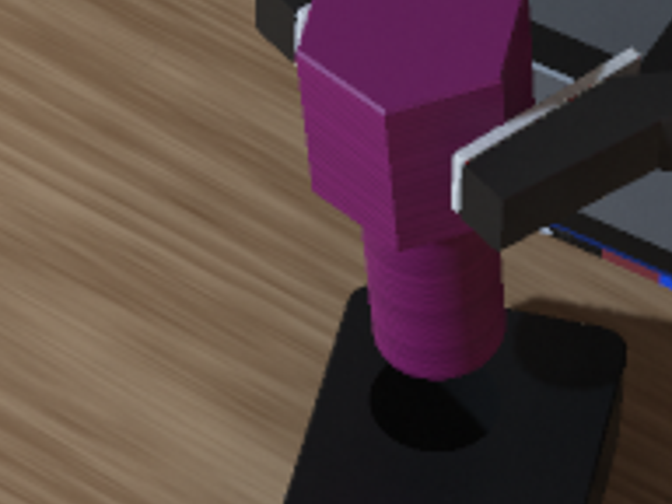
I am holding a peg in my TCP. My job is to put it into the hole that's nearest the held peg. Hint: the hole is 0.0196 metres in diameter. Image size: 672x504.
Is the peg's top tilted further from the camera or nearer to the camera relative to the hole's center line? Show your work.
If it were straight, the peg would be seen about 40° from end-on
It's seen about 36° from end-on
Its top leans 40 - 36 = 4° nearer to the camera, so its tip points further from the camera
=> nearer
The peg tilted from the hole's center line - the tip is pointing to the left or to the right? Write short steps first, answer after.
Tip at [439, 324]
50 mm back along its center line: [420, 111]
If it were straight, that would be at [451, 91]
The difference has a component of 30.1 px to the left
At about 7.34 px/mm, that's 30.1 / 7.34 = 4.1 mm
Its top leans asin(4.1 / 50) = 5° that way, so its tip points to the right
=> right
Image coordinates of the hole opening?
[435, 400]
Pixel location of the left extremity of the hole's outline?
[369, 397]
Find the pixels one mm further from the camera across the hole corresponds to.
5.2
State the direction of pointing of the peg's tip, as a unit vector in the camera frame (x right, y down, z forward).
[0.12, 0.57, 0.81]
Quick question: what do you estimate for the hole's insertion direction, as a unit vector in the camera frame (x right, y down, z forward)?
[0.03, 0.63, 0.77]
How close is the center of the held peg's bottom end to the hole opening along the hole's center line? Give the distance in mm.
17.6 mm
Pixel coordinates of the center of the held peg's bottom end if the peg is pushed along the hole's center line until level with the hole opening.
[435, 400]
